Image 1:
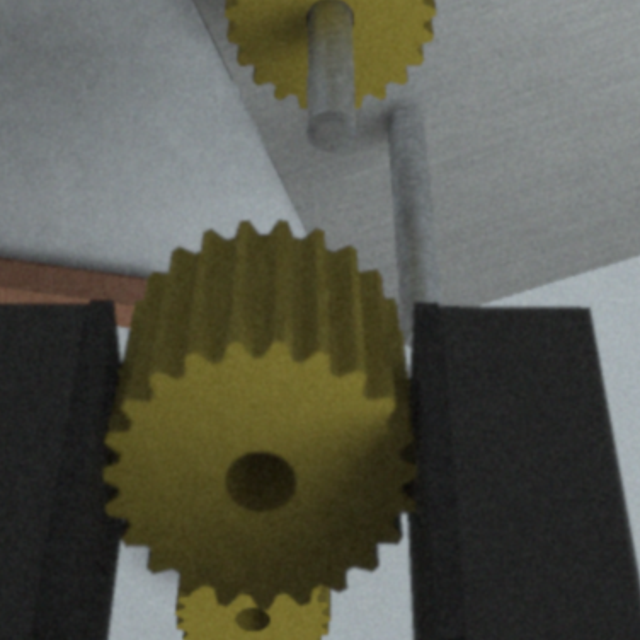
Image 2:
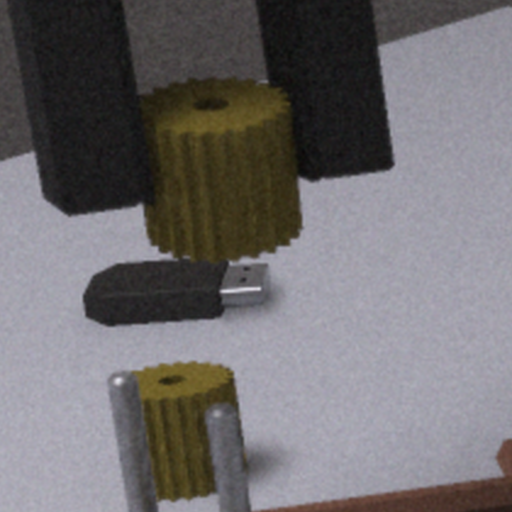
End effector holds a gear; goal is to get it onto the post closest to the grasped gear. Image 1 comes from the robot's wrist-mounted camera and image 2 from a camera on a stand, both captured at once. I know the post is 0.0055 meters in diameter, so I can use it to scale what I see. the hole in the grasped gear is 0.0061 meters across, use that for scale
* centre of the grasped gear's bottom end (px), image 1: (266, 344)
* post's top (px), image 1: (331, 136)
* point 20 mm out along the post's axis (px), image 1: (332, 237)
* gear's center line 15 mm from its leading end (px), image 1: (263, 425)
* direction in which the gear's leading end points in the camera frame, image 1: [-0.01, -0.45, 0.90]
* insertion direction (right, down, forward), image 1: [0.00, -0.59, 0.81]
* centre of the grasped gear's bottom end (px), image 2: (225, 230)
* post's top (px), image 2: (220, 406)
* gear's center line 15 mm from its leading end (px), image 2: (216, 152)
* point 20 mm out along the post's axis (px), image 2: (204, 300)
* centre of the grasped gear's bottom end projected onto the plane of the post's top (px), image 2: (248, 391)
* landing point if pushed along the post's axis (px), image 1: (274, 177)

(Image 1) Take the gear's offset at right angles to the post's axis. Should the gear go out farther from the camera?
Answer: No

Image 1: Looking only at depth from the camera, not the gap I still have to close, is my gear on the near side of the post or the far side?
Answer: It's on the far side.

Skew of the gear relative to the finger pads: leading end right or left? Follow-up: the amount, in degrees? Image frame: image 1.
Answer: 1° left

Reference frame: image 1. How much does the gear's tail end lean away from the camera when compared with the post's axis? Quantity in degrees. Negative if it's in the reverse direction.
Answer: -10

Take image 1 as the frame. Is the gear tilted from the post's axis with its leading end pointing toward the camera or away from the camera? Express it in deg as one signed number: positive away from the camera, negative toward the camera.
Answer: +10

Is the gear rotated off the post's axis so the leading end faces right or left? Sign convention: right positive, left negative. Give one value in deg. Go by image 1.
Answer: 0

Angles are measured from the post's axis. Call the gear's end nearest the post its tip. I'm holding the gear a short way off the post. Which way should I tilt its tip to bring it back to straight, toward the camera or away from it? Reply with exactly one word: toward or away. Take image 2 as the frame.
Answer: toward

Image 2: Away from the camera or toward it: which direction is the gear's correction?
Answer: Toward the camera.

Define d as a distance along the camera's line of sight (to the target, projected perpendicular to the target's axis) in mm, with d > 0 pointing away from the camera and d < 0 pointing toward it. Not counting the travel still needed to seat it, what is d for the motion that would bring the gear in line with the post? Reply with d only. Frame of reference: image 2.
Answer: -6.7
